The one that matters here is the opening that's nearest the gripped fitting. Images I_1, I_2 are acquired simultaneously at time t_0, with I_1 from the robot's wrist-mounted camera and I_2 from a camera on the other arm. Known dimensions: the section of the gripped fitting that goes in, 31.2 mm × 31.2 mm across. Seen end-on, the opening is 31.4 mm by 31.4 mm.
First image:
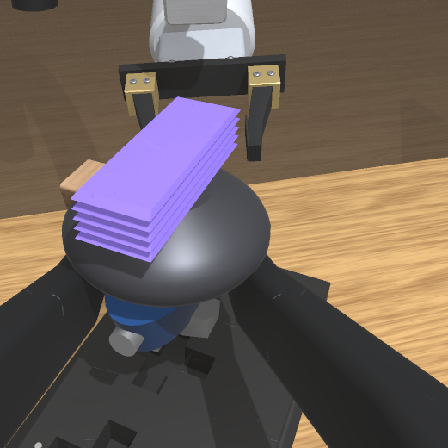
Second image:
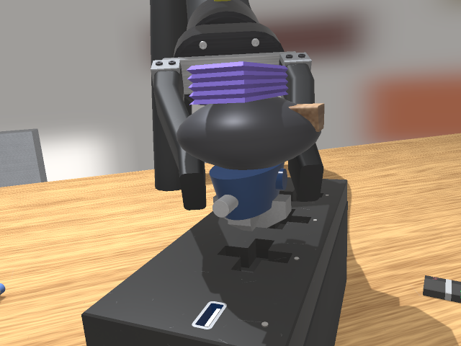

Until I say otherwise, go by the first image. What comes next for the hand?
It's lined up and straight, so guide it straight in.

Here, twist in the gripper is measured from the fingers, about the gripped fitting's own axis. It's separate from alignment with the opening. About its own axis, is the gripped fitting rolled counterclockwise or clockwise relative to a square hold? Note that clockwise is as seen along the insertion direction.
Clockwise

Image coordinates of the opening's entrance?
[166, 352]

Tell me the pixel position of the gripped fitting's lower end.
[166, 324]

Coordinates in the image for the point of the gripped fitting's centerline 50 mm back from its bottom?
[166, 193]

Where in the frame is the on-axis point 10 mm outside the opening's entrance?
[166, 331]

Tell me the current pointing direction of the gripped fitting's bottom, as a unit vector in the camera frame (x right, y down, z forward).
[0.00, 0.83, 0.56]

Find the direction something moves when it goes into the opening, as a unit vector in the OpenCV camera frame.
[0.00, 0.83, 0.56]

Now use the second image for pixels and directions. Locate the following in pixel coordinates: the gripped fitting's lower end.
[252, 224]

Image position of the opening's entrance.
[254, 253]

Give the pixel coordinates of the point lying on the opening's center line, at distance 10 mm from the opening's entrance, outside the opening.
[253, 232]

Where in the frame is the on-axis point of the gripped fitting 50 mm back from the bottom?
[247, 105]

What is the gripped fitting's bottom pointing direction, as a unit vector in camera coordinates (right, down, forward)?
[0.06, 0.97, 0.23]

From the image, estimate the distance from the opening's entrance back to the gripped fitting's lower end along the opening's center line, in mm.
13 mm

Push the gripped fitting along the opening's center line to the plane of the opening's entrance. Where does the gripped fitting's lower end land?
[254, 253]

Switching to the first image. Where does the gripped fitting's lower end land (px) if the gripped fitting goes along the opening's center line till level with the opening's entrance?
[166, 352]

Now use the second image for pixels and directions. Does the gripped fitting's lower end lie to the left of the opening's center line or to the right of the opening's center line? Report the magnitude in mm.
0 mm

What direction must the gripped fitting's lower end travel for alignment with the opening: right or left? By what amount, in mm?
0 mm
